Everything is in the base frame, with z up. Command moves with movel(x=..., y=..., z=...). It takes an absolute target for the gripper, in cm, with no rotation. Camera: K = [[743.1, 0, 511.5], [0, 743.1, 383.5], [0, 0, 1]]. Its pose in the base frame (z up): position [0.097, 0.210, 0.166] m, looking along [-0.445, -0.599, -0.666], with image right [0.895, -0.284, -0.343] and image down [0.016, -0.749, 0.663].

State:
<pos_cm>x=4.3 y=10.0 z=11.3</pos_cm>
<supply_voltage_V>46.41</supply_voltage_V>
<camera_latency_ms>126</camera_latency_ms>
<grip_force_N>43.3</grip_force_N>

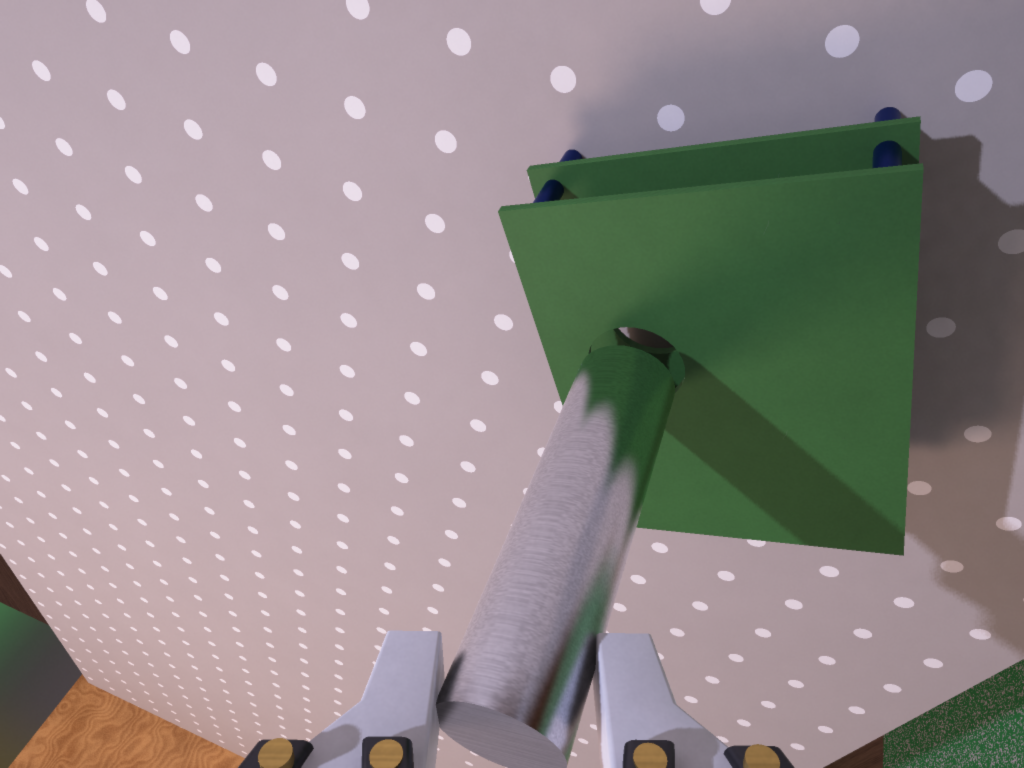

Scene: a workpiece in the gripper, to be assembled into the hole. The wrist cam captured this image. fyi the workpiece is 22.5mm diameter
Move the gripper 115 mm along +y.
movel(x=4.3, y=21.5, z=11.3)
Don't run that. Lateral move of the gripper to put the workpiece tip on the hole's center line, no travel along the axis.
movel(x=4.3, y=9.8, z=11.3)
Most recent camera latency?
126 ms
